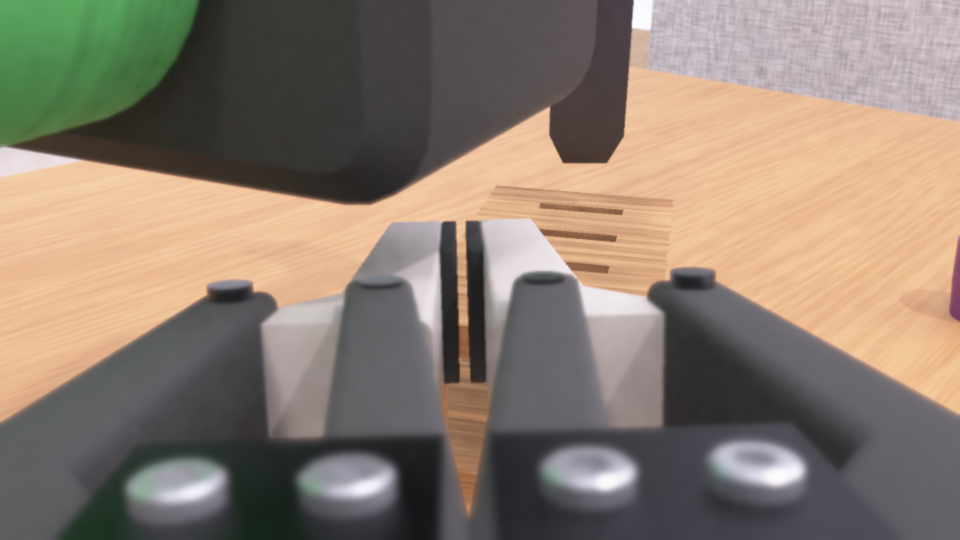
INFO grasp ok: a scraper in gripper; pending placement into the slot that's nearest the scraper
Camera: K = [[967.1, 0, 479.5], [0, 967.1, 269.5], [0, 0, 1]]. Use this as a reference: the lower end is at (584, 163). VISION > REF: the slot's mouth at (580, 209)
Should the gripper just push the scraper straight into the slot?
No. Twist the scraper 15° clockwise, as seen from its upper end. Then slide it straight in.
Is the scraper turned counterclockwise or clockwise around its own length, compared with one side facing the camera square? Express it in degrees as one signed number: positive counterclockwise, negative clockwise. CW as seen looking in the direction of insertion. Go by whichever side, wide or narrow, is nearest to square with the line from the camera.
9
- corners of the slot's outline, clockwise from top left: (540, 202), (623, 209), (622, 215), (537, 208)
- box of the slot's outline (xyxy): [537, 202, 623, 215]
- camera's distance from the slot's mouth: 28.0 cm
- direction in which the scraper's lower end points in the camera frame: [-0.02, 0.92, 0.38]
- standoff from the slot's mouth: 14.0 mm
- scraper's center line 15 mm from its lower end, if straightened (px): (587, 110)
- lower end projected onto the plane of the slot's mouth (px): (581, 210)
